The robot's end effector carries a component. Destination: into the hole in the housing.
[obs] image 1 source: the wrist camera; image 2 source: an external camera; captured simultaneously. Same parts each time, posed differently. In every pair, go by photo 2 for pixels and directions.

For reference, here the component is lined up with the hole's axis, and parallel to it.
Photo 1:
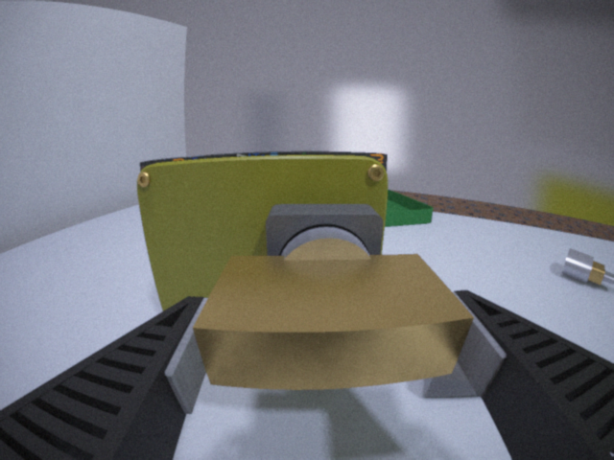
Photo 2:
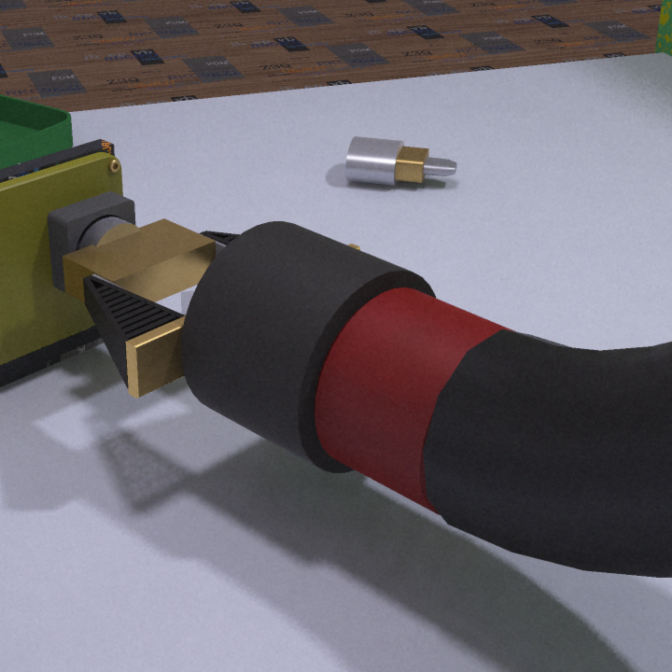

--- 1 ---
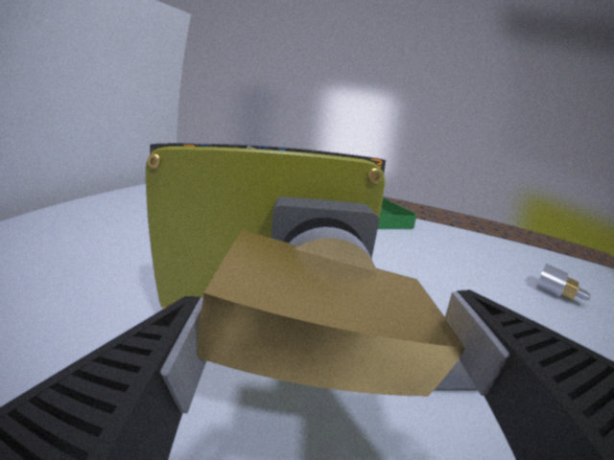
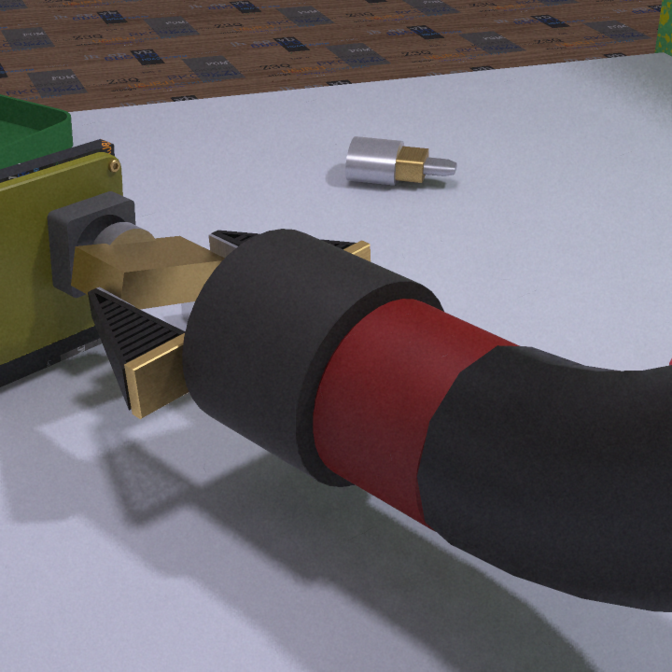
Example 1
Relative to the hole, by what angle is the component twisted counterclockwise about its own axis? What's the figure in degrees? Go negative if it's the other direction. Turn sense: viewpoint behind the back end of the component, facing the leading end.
-12.0
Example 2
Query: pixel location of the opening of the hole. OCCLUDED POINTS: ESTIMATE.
(103, 248)
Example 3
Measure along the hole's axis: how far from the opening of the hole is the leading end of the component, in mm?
9.0 mm

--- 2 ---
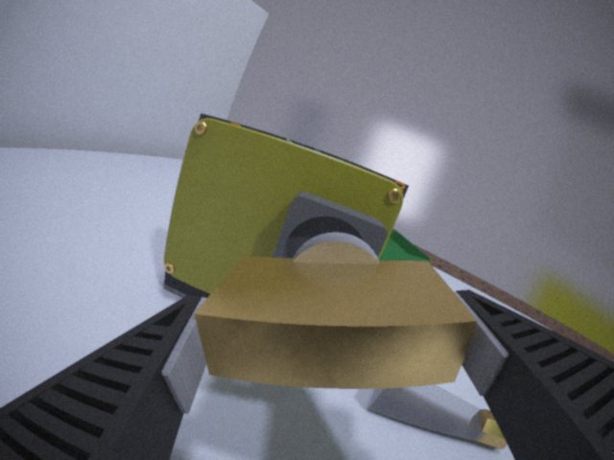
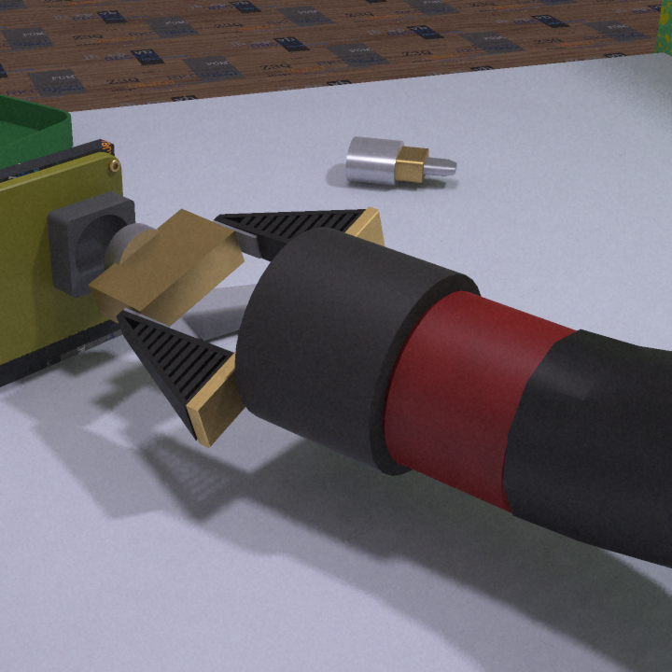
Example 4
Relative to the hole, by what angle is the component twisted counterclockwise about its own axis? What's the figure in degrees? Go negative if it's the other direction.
19.6
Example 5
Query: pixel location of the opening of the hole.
(103, 248)
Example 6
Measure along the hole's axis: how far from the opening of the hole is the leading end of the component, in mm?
13.5 mm

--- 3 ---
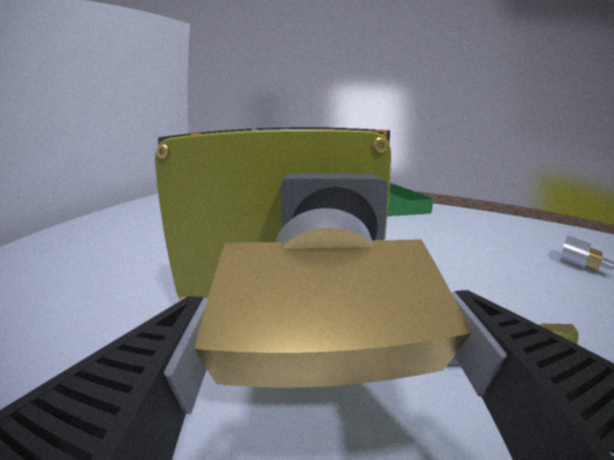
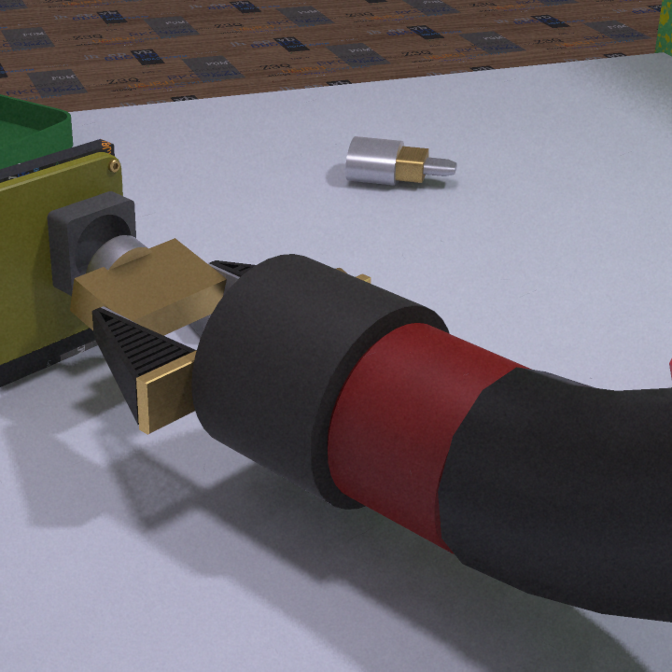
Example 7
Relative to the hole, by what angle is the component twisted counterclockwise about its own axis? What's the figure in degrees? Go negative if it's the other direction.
0.0
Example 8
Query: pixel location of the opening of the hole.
(103, 248)
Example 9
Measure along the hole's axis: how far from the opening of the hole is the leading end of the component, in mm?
11.7 mm

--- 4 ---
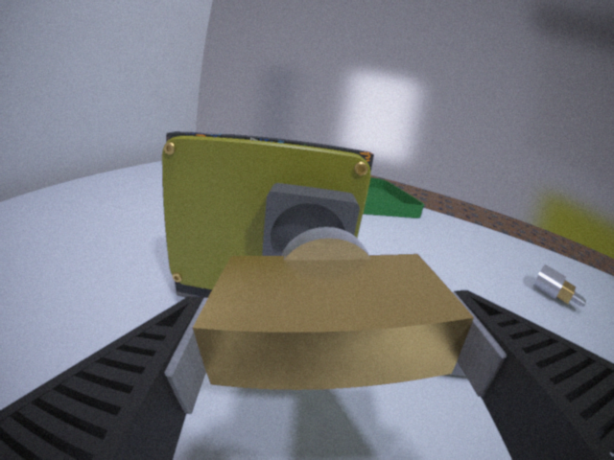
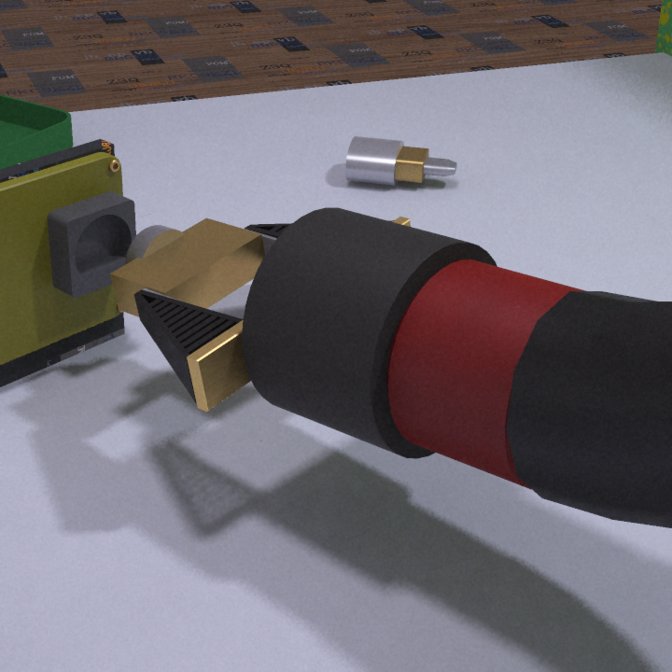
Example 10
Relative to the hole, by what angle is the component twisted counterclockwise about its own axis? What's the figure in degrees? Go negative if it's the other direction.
7.6
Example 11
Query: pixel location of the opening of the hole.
(103, 248)
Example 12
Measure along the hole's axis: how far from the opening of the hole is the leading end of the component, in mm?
26.2 mm
